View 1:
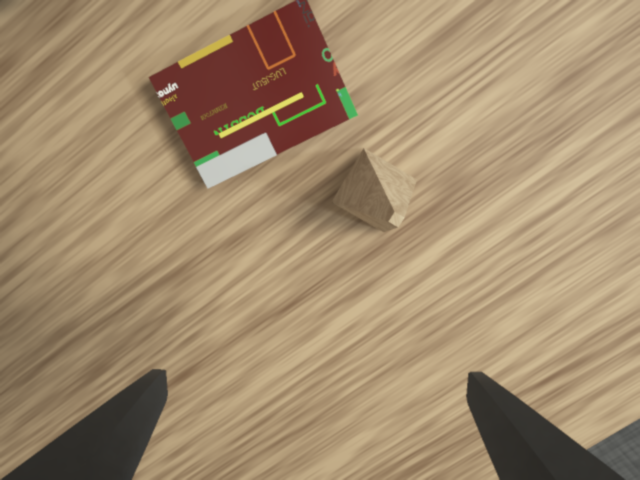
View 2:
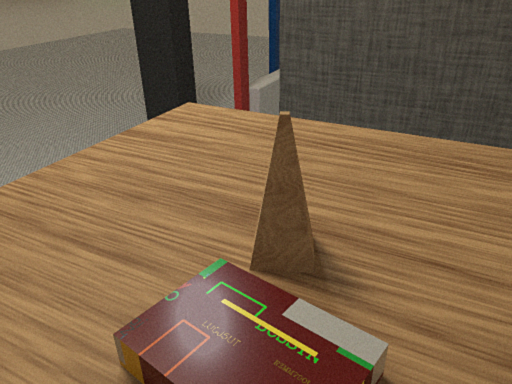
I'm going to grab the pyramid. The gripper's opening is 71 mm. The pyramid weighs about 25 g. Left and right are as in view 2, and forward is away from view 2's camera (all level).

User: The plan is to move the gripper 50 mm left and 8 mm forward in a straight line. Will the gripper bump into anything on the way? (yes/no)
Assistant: no
